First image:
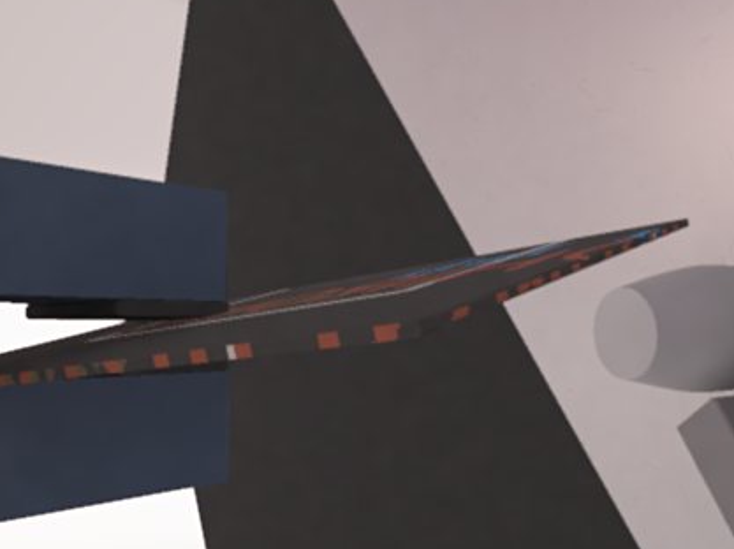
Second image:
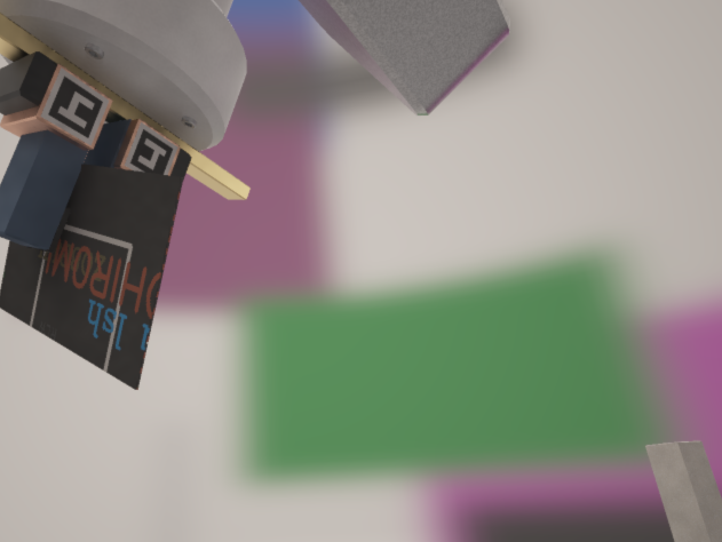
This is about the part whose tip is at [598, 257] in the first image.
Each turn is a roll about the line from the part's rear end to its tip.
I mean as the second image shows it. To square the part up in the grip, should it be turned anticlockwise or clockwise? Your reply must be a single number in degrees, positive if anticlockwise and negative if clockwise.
-12
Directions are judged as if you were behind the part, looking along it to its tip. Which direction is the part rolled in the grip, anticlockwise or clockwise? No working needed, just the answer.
clockwise
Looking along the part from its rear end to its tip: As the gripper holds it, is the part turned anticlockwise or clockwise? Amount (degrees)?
12° clockwise
